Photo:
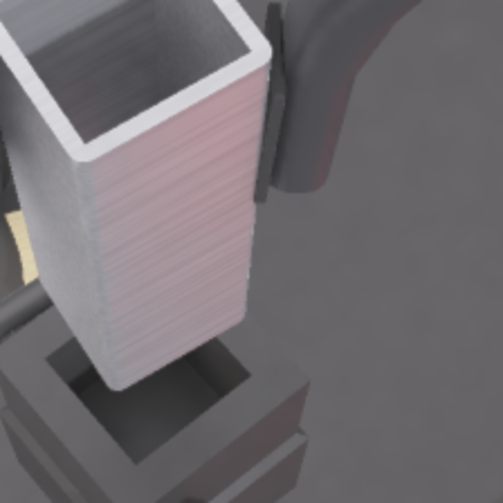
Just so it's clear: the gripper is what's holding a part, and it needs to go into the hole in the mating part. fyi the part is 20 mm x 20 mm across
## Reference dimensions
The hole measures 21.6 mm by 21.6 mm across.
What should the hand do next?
Roll the part 8 degrees counterclockwise, as seen from its tail end. Then slide it straight in.

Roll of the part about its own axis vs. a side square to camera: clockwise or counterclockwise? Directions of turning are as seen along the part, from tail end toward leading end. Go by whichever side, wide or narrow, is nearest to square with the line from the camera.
counterclockwise

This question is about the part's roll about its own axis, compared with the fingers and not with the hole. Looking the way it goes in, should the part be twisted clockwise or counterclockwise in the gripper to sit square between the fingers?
It should be twisted clockwise in the gripper.

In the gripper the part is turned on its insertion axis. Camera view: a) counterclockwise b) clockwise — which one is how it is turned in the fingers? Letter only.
a
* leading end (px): (140, 294)
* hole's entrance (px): (147, 367)
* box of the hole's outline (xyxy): [44, 272, 252, 465]
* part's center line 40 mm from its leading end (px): (124, 93)
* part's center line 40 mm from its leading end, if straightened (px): (124, 93)
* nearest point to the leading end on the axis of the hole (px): (141, 294)
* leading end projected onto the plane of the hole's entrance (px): (146, 367)
